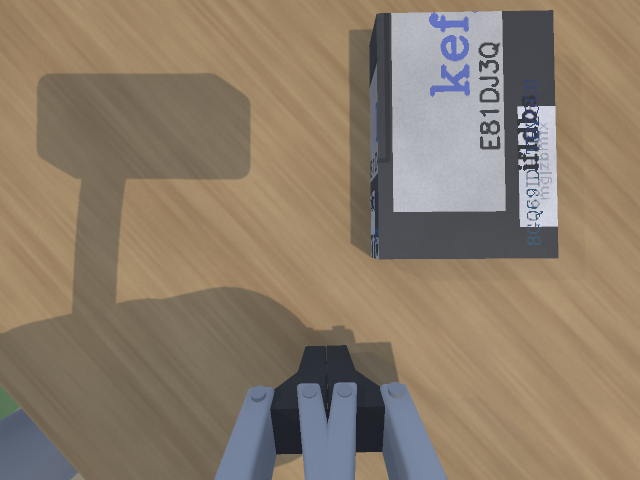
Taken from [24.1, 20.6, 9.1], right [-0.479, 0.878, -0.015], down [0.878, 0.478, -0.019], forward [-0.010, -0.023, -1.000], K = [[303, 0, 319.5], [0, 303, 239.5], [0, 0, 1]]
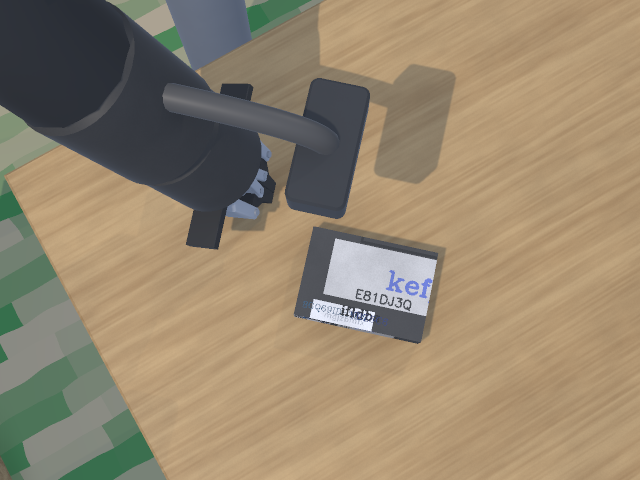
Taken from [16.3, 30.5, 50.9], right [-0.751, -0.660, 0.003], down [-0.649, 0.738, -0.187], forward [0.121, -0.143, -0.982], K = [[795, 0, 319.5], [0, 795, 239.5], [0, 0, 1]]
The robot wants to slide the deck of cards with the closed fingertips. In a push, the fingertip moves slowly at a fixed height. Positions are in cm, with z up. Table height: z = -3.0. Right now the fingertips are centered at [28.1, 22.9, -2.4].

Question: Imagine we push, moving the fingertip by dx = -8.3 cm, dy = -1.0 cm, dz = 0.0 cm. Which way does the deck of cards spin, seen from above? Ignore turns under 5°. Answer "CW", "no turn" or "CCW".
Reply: CW
